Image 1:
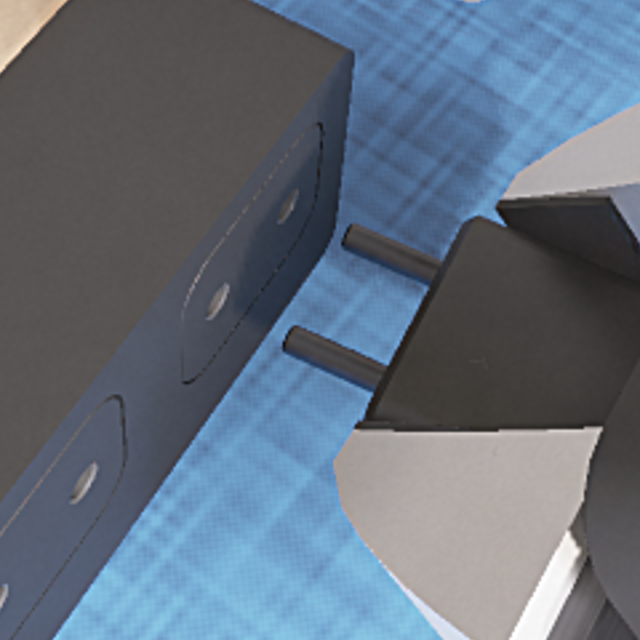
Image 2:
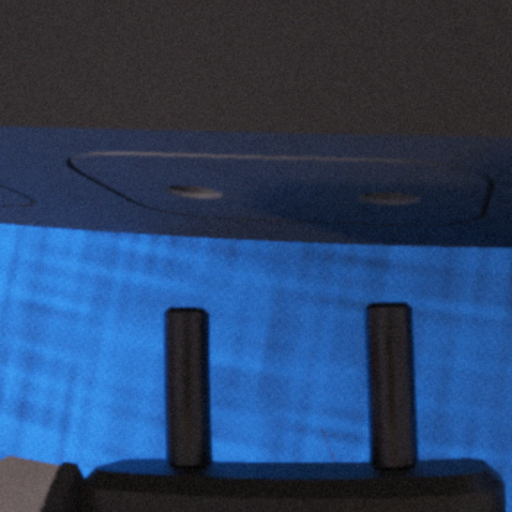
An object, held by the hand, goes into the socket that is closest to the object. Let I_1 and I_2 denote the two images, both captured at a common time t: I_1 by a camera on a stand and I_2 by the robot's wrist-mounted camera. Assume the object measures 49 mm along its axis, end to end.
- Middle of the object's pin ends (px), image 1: (317, 285)
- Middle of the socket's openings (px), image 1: (253, 253)
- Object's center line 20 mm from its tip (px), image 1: (446, 341)
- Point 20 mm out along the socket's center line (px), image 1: (374, 317)
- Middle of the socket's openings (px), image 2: (288, 195)
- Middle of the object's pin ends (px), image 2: (284, 306)
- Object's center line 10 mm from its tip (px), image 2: (287, 414)
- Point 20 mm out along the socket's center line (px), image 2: (275, 409)
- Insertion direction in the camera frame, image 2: [0.04, -0.96, 0.29]
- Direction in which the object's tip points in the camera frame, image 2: [-0.04, -0.95, 0.31]
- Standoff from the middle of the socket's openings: 10 mm
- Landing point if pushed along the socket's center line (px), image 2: (291, 196)
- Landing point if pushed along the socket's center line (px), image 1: (254, 251)
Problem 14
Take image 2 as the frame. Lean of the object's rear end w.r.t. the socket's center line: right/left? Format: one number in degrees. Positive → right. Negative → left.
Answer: +4
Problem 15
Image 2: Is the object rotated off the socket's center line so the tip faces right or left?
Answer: Left
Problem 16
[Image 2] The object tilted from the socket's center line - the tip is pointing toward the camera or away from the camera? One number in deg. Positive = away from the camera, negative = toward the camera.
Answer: +1
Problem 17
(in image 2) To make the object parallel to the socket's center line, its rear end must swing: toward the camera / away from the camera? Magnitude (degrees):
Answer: 1° away
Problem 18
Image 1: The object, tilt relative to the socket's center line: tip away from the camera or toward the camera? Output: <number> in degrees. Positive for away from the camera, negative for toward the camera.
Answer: -2
